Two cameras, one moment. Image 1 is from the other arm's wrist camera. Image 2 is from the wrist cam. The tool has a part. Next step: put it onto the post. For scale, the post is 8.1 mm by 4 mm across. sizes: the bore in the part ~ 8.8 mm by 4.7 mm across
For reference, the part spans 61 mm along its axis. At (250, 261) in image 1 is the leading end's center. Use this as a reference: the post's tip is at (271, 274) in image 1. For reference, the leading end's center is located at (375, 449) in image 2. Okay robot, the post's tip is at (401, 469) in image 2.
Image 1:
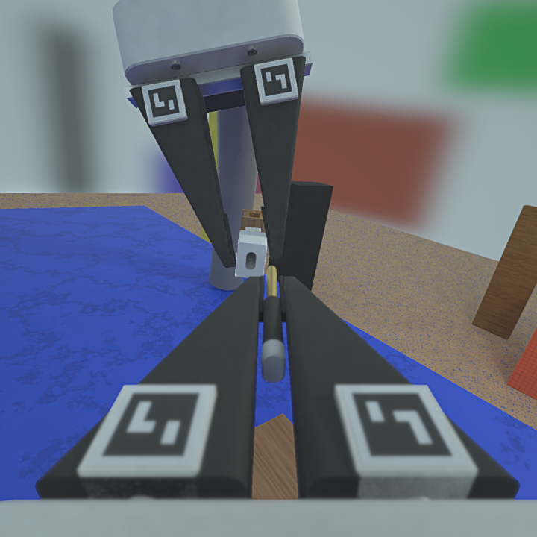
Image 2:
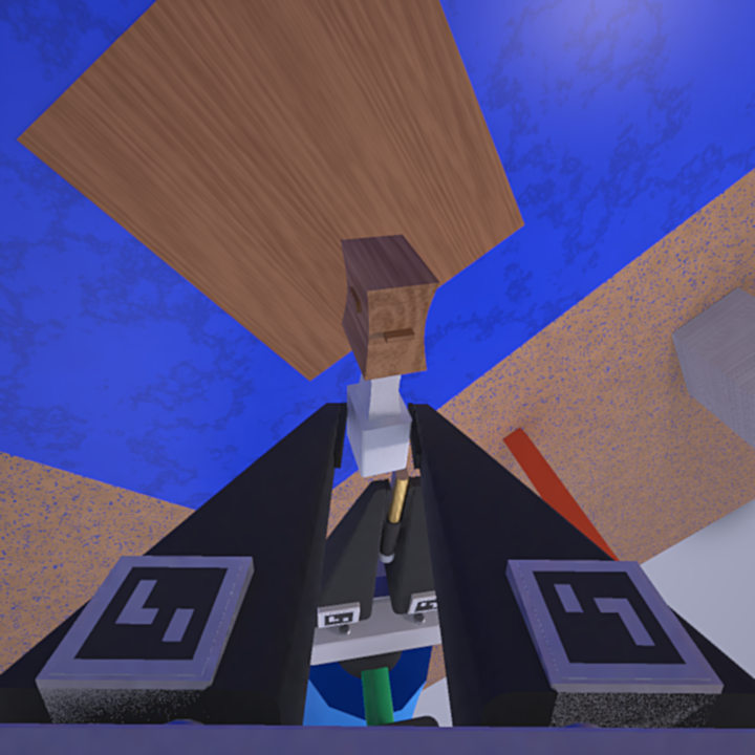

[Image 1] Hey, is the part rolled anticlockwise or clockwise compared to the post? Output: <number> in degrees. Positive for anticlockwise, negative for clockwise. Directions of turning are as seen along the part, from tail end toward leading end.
7
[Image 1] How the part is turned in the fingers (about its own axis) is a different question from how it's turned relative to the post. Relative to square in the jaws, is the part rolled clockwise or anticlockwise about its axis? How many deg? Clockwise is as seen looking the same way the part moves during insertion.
anticlockwise, 17°
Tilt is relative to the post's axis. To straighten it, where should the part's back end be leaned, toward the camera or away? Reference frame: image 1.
It should be leaned toward the camera.
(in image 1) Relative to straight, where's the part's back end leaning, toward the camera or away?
It's leaning away from the camera.
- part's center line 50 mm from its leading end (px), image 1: (252, 231)
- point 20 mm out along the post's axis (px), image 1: (271, 256)
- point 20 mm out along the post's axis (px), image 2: (409, 429)
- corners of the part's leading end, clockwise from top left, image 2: (346, 432), (388, 424), (406, 468), (361, 478)
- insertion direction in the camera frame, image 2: [-0.08, 0.72, 0.69]
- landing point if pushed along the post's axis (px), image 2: (372, 474)
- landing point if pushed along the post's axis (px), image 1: (249, 272)
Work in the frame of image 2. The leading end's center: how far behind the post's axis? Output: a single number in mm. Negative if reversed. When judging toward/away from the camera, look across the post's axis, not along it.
-3.5
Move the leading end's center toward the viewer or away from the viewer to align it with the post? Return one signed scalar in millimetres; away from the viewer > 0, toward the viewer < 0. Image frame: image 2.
3.5
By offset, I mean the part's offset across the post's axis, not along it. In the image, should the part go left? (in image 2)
No
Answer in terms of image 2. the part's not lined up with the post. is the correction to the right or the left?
to the right
